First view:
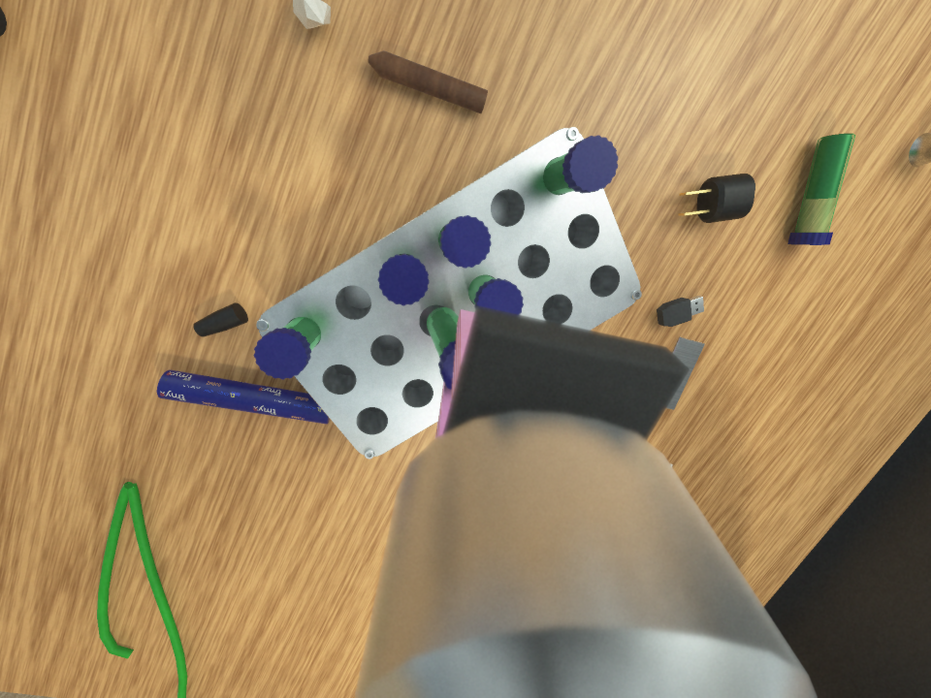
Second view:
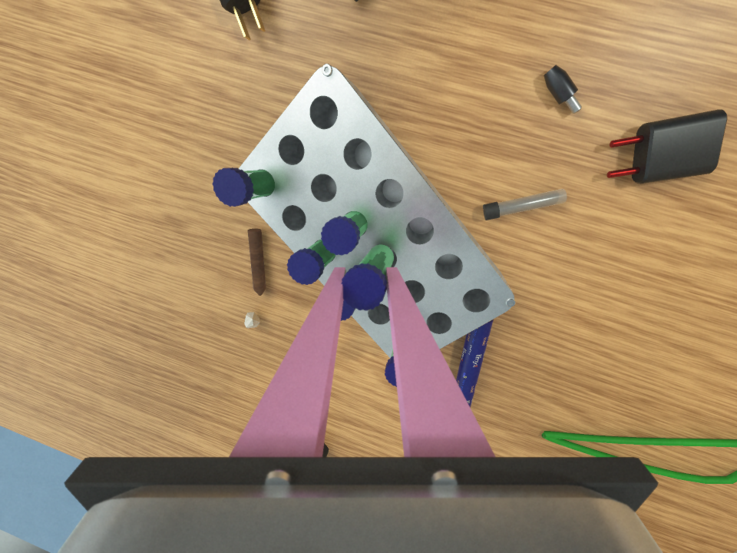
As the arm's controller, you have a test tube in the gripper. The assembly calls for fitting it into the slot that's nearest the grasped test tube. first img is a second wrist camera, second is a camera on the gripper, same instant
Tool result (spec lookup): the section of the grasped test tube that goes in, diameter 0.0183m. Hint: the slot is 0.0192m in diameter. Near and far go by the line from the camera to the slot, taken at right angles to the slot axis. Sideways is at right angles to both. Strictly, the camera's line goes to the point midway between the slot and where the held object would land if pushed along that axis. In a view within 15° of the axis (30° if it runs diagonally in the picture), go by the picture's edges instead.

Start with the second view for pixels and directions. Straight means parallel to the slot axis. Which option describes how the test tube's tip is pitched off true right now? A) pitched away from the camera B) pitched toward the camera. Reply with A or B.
A
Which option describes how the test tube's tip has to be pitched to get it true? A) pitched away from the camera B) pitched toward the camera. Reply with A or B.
B
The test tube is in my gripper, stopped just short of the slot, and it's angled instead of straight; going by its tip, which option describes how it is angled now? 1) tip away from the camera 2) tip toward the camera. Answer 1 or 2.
1
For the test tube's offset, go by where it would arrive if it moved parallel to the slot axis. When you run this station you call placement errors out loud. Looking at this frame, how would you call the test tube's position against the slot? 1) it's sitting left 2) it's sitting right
1
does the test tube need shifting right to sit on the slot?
yes
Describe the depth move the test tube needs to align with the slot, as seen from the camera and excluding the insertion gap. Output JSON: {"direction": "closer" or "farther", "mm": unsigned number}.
{"direction": "farther", "mm": 2.5}
